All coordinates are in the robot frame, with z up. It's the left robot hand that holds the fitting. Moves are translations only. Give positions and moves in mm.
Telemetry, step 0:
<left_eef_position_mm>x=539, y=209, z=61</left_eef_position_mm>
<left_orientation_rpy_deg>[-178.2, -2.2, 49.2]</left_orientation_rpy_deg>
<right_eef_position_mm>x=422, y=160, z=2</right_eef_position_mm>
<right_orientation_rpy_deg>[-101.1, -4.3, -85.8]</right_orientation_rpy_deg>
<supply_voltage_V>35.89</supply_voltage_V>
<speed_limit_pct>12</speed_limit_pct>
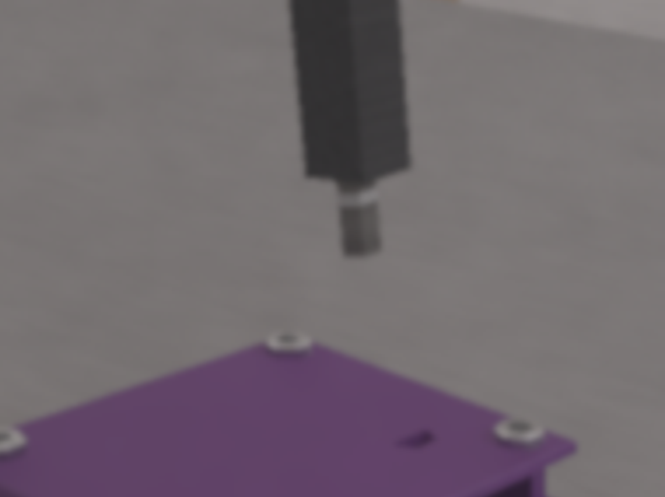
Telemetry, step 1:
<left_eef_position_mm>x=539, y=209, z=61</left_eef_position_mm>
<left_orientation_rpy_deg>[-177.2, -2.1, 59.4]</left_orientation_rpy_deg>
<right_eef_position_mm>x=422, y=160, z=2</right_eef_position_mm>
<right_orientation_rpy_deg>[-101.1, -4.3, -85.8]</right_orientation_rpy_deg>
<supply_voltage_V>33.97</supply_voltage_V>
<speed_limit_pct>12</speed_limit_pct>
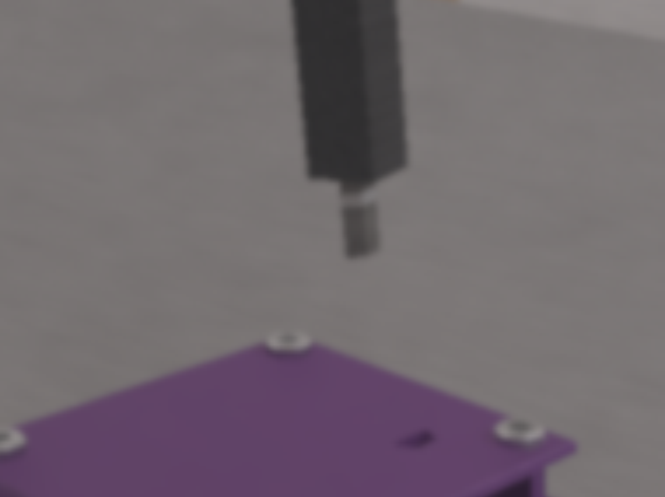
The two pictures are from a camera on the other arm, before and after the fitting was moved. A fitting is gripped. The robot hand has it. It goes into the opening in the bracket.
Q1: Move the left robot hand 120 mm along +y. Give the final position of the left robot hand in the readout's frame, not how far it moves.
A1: x=539, y=329, z=61
